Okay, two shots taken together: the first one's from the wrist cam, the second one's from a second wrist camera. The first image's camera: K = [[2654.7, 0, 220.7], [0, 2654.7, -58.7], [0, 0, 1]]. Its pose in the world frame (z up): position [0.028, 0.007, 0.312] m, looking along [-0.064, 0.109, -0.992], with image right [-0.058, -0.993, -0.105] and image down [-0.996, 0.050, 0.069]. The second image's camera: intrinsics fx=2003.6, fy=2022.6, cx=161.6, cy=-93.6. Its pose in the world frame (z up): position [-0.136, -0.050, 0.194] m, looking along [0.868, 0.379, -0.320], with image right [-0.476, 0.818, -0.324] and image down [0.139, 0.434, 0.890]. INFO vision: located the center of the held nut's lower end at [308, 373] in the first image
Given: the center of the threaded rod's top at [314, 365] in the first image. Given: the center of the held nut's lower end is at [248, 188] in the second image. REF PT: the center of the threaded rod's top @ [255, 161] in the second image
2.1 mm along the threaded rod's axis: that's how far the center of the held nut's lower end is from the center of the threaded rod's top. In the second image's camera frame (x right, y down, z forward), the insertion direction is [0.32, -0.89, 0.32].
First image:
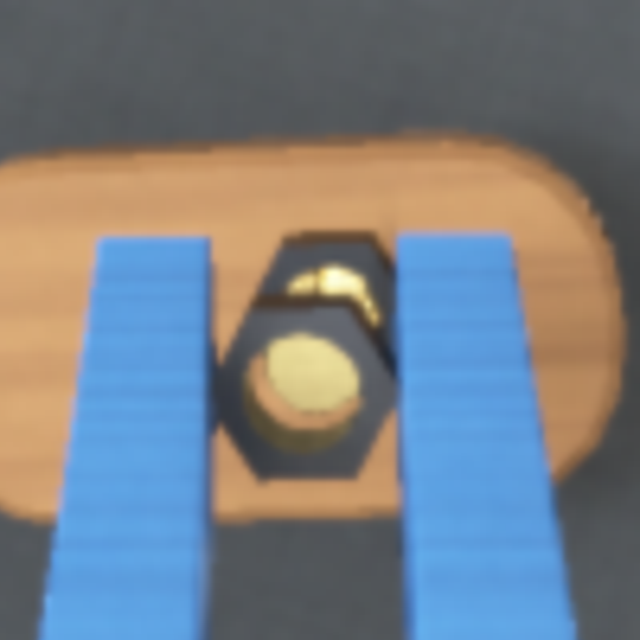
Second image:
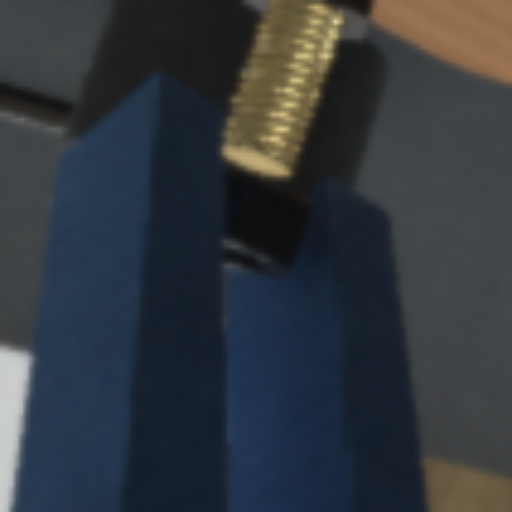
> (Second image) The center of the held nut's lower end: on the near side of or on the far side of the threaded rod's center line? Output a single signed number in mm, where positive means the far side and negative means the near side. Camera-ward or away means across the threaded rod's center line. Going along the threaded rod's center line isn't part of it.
0.1

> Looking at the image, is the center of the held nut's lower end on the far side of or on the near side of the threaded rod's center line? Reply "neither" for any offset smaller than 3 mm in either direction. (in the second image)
neither
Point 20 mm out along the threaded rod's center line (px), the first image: [286, 455]
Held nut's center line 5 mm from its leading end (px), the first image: [301, 394]
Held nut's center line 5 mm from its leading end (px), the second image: [227, 253]
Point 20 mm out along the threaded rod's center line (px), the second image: [168, 424]
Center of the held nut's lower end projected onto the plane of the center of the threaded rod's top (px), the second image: [257, 162]
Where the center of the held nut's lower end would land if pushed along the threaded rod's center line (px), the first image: [311, 365]

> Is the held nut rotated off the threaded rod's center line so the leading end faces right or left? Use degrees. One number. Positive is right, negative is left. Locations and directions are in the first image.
0

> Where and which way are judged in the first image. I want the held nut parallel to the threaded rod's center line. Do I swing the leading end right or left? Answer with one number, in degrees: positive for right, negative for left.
0
